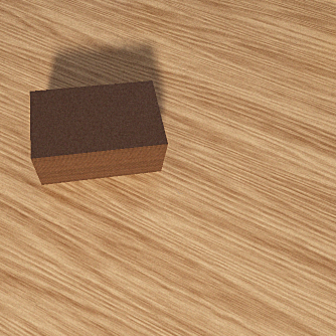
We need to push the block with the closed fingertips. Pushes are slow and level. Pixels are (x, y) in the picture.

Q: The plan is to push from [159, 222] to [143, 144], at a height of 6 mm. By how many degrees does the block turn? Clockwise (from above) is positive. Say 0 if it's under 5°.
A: -41
